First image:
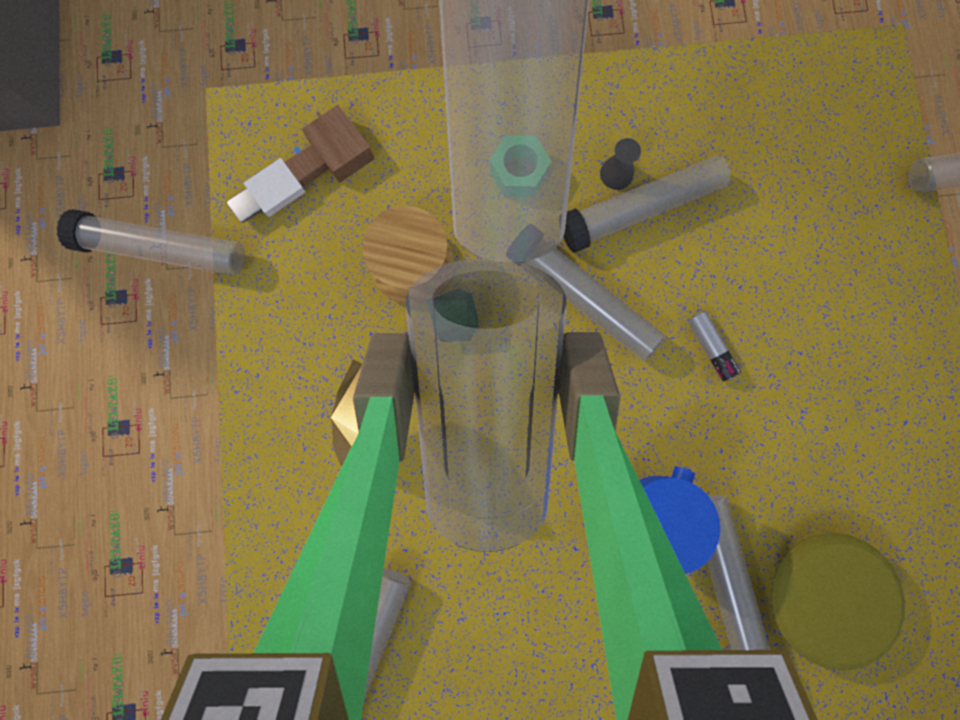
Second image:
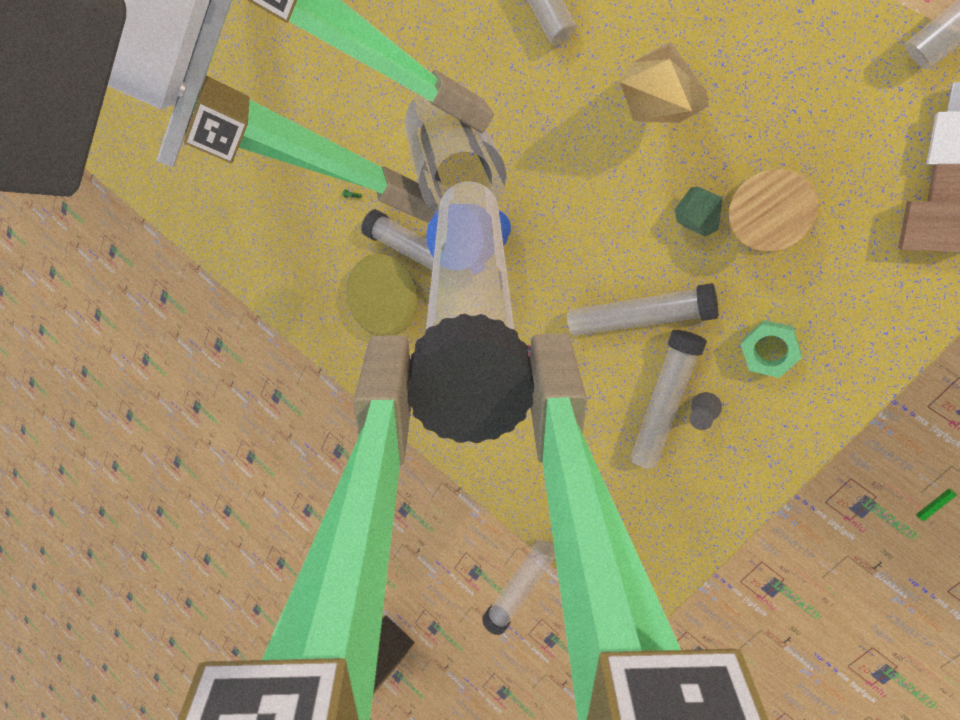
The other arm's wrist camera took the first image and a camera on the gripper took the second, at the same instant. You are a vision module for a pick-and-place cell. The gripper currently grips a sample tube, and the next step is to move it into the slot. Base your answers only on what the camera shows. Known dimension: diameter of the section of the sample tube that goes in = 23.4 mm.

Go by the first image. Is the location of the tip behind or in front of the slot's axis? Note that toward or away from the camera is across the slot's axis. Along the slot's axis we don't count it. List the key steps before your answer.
The first image: tip at [508, 230], slot at [486, 297]
The second image: tip at [468, 210], slot at [463, 180]
Let g be the gap along the axis, d the offset away from the first image's camera, and s the offset to the right in the first image
s ≈ 4.9 mm
In the first image it looks 14.2 mm out along the axis: 0.84 g + 0.54 d - 0.01 s = 14.2
In the second image it looks -2.1 mm across the axis (right is positive): 0.6 d - 0.8 s = -2.1
Solving: g = 15.0 mm, d = 3.0 mm
Answer: Behind

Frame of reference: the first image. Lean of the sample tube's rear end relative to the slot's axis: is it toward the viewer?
Yes

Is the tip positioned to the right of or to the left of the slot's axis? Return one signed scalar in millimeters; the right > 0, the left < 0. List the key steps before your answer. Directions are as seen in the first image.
Tip at [508, 230], slot at [486, 297]
Gap along the axis ≈ 15.1 mm
Pushed straight in, it lands at [507, 290]
Its miss has a component of 21.7 px to the right
Scale that way ≈ 4.41 px/mm
Offset = 21.7 / 4.41 = 4.9 mm
Answer: 4.9
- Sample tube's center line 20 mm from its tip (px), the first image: [510, 143]
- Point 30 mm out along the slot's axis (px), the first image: [485, 166]
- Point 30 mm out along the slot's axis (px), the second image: [475, 213]
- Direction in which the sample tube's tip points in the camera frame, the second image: [-0.03, -0.55, 0.83]
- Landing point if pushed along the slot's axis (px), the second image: [462, 194]
